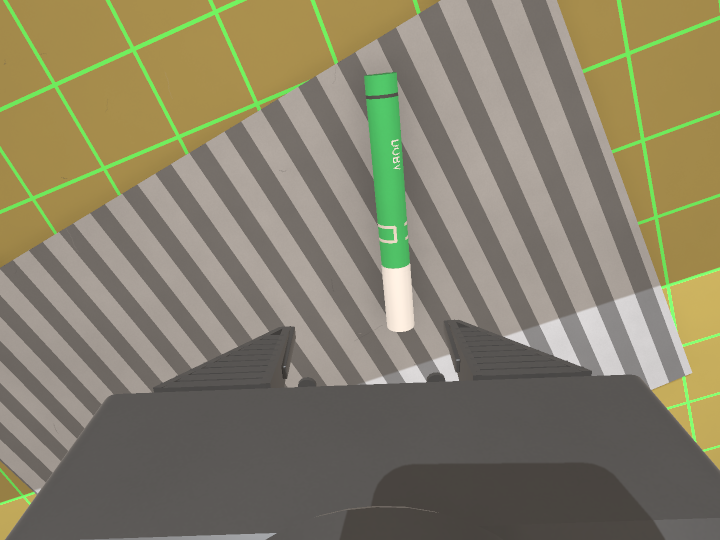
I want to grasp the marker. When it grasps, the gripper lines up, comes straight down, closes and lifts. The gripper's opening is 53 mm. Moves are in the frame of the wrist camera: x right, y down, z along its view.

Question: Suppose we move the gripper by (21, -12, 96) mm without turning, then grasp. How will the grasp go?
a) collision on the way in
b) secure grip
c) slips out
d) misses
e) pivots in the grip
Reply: d

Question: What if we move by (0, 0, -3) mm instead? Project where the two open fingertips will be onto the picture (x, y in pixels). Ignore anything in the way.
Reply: (294, 332) and (444, 327)

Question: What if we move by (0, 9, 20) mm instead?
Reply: (301, 347) and (435, 342)

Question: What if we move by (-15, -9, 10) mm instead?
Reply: (259, 306) and (399, 300)

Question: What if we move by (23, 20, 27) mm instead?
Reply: (360, 373) and (489, 368)
